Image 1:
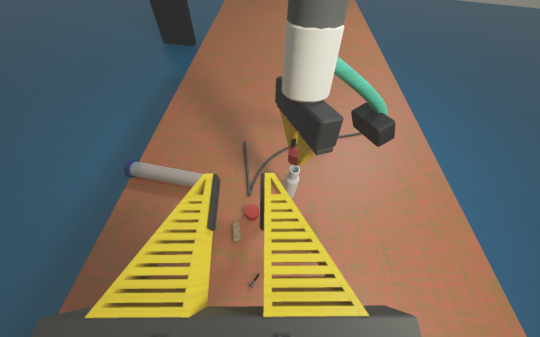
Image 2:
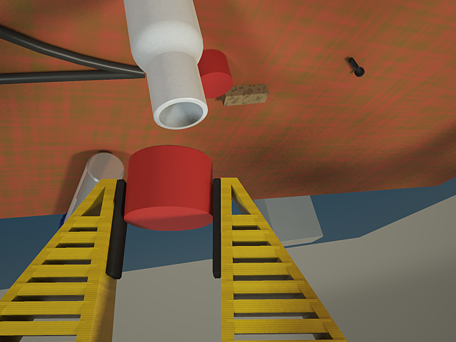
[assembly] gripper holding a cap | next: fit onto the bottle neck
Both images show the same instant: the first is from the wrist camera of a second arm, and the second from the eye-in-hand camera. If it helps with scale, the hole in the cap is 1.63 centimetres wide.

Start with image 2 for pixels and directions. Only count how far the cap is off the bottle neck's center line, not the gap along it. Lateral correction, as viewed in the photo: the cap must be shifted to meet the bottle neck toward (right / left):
Right
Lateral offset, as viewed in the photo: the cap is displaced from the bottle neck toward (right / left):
Left
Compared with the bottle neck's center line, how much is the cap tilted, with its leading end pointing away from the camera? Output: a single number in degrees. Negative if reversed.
-1
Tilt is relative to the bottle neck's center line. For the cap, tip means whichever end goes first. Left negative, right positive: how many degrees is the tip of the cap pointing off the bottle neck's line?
11°
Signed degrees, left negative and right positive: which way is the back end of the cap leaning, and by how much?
-11°
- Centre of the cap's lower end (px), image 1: (295, 160)
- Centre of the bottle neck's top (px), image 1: (294, 169)
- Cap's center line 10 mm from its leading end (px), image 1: (296, 154)
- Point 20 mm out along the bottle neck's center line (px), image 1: (297, 160)
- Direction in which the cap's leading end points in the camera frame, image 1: [0.00, 0.71, 0.71]
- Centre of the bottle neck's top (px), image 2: (181, 115)
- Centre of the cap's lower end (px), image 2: (171, 163)
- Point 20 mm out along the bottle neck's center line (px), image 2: (194, 182)
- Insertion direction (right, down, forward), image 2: [-0.21, -0.89, 0.39]
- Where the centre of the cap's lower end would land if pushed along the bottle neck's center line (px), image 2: (163, 117)
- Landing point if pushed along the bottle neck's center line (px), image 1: (293, 166)
